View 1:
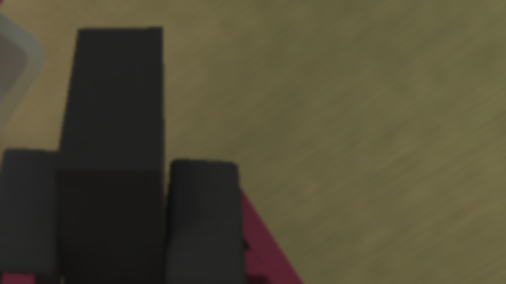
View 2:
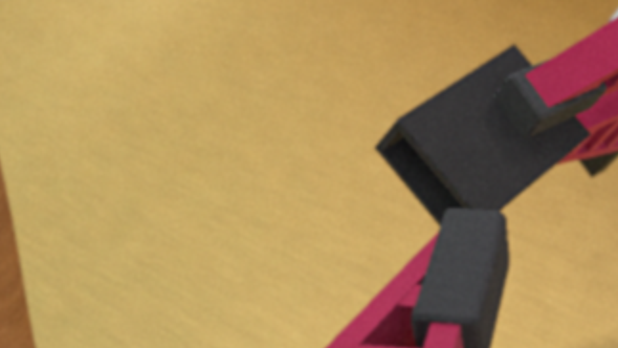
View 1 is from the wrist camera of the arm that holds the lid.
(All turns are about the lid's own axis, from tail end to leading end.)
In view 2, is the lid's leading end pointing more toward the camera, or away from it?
toward
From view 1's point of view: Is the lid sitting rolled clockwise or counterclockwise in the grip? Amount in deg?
4 degrees counterclockwise
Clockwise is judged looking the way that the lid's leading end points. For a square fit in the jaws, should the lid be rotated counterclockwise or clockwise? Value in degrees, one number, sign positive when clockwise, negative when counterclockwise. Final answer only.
4
